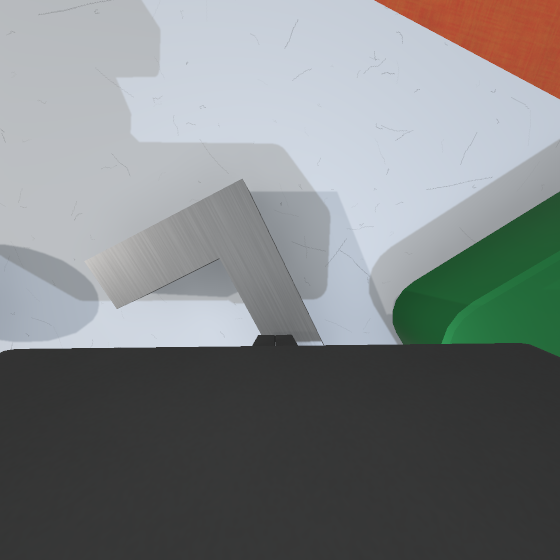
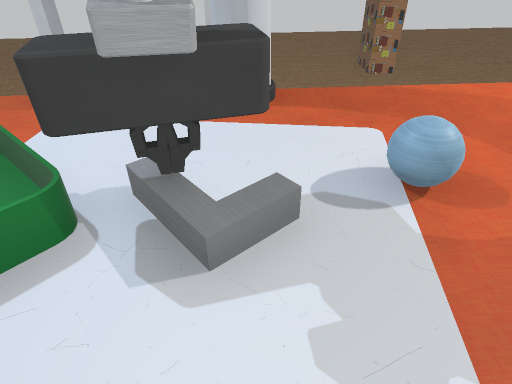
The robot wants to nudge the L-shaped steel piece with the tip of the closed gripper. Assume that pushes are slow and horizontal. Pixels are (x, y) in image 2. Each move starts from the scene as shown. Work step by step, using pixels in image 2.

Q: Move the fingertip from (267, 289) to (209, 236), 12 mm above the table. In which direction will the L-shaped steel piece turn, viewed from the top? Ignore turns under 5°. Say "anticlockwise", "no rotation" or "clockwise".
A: Center of mass: (205, 206)
Looking along the push, its line passes 15 mm left of the center of mass.
Pushing on the left turns it clockwise.
Answer: clockwise

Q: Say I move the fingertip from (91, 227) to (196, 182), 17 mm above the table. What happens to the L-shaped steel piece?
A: Center of mass: (205, 206)
Looking along the push, its line passes 32 mm left of the center of mass.
Pushing on the left turns it clockwise.
Answer: It slides, and turns clockwise by about 45° (seen from above).

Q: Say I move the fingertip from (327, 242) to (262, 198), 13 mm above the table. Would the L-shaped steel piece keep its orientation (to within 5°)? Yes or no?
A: Center of mass: (205, 206)
Looking along the push, its line passes 43 mm right of the center of mass.
Pushing on the right turns it counterclockwise.
Answer: No

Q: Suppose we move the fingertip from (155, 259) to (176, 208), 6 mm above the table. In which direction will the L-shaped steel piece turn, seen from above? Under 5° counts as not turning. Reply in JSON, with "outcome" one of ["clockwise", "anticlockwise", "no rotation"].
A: Center of mass: (205, 206)
Looking along the push, its line passes 27 mm left of the center of mass.
Pushing on the left turns it clockwise.
Answer: {"outcome": "clockwise"}
